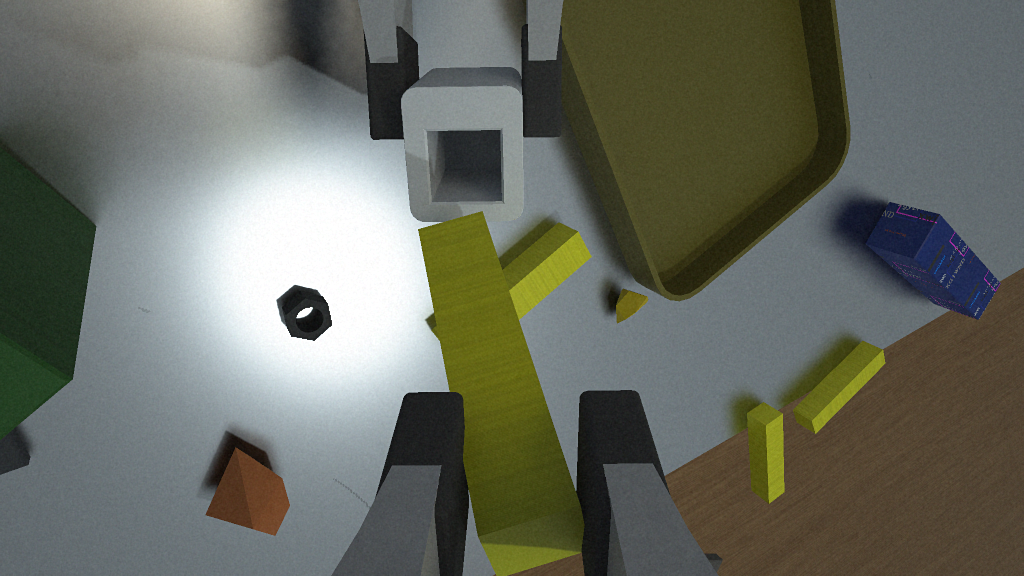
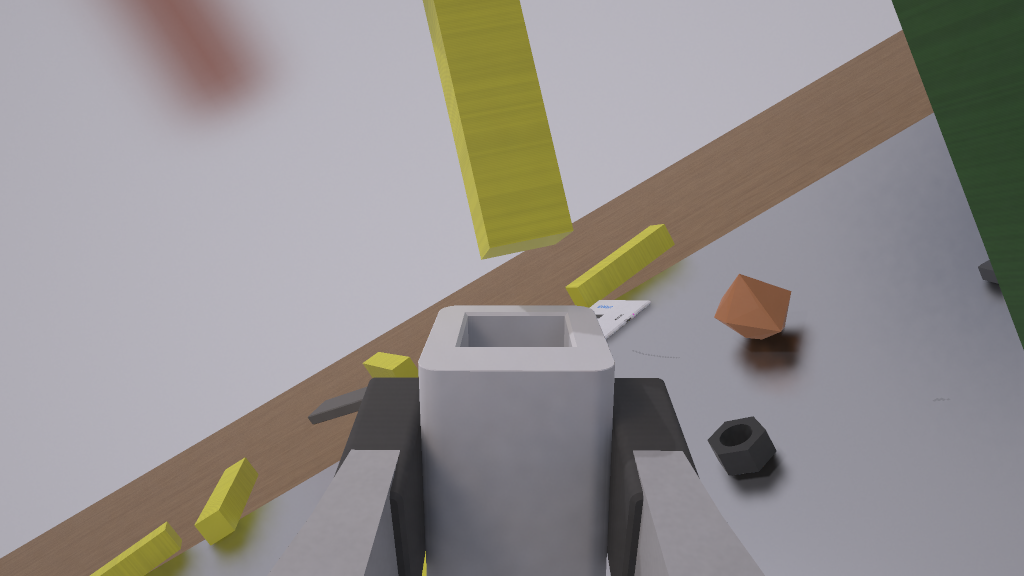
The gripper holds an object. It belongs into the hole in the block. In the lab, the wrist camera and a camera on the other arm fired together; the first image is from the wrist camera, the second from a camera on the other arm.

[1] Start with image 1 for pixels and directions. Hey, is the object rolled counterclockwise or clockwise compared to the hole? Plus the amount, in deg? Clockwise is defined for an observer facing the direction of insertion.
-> 11° counterclockwise

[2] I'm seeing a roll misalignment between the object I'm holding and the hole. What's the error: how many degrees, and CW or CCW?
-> 11° CCW

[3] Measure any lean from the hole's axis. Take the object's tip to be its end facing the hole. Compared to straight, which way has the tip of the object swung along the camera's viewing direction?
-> Toward the camera

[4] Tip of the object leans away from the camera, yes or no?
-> No

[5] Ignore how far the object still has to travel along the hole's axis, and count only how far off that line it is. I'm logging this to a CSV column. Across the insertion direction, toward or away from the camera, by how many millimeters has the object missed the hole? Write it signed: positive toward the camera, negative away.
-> -13.0

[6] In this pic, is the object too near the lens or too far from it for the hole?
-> Too far

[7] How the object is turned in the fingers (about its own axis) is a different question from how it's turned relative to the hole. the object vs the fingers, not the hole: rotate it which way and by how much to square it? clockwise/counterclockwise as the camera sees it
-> clockwise, 9°

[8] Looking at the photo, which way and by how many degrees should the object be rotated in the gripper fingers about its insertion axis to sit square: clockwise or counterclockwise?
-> clockwise, 9°
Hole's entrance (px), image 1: [464, 167]
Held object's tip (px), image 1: [458, 245]
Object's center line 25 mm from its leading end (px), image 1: [481, 335]
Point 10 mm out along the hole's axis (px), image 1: [461, 180]
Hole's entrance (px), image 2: [516, 328]
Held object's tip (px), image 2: [524, 246]
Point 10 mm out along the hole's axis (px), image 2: [516, 257]
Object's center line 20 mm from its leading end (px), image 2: [496, 122]
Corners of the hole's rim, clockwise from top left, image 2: [467, 312], [564, 313], [573, 345], [459, 345]
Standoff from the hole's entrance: 9.0 mm
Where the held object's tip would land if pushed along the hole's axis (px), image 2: [524, 302]
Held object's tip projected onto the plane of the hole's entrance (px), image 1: [461, 229]

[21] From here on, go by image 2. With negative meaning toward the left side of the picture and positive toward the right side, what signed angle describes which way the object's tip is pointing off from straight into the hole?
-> +13°
